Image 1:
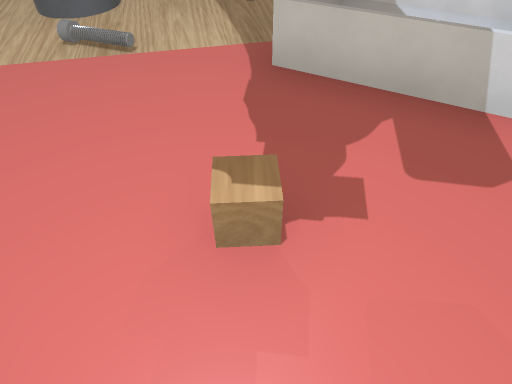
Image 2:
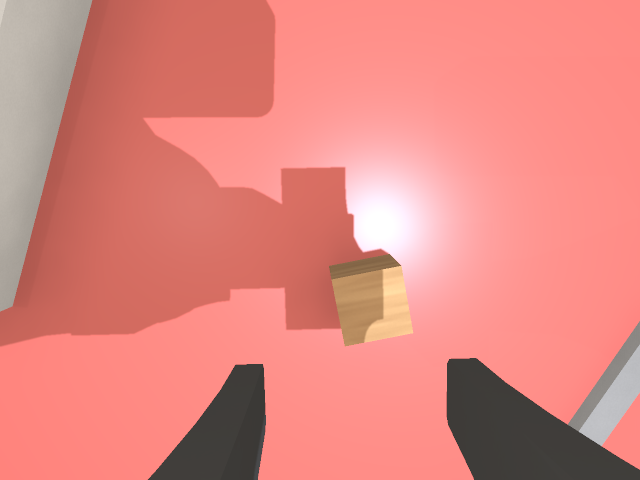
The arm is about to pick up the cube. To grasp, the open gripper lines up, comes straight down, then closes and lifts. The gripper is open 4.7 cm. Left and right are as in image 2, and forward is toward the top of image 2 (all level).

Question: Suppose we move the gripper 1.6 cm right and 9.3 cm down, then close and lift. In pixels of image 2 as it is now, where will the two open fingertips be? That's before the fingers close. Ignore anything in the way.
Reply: (320, 298) and (423, 296)

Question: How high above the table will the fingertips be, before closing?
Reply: 1.2 cm

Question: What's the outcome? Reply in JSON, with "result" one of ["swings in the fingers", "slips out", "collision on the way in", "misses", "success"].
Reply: {"result": "success"}
